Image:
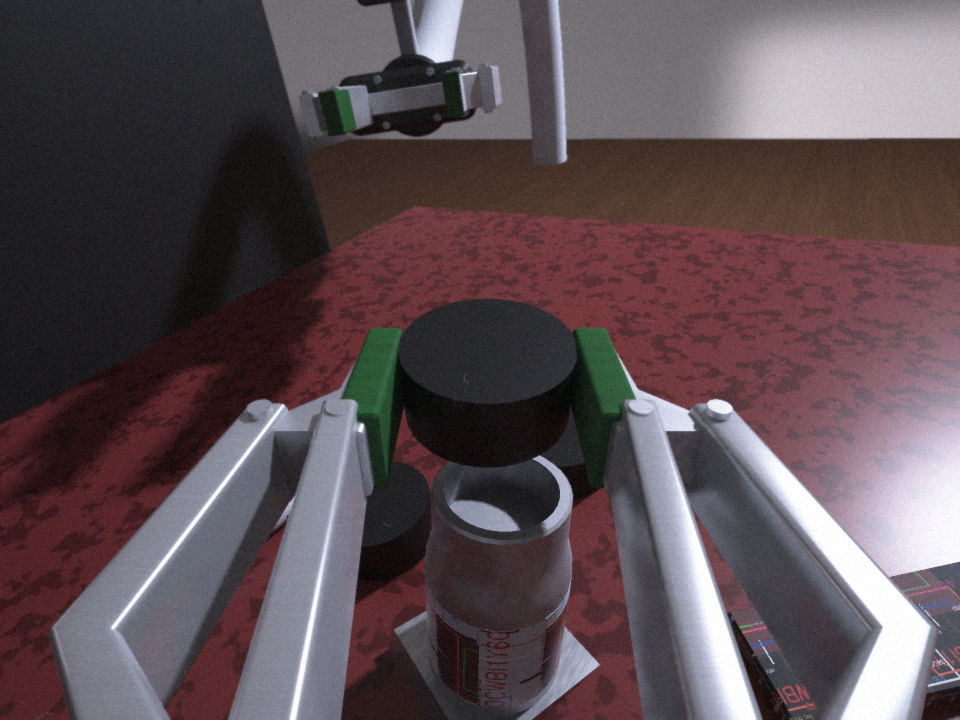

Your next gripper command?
Swing the held object's tail end 9° away from the camera, pivoting on its leading end. Move the held object 4.7 mm right and 9.3 mm toward the camera. Then slide it straight on.
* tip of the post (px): [501, 487]
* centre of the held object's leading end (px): [487, 405]
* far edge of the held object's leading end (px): [489, 357]
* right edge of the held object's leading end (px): [568, 408]
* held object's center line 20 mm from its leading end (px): [487, 344]
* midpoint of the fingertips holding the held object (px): [487, 361]
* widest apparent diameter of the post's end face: 136 px
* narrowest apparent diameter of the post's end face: 93 px
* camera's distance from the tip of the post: 14.5 cm
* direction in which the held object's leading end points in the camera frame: [0.00, 0.81, 0.59]
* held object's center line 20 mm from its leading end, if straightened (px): [489, 337]
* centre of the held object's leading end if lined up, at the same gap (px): [504, 427]
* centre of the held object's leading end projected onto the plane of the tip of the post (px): [485, 464]
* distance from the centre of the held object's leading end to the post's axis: 10.4 mm
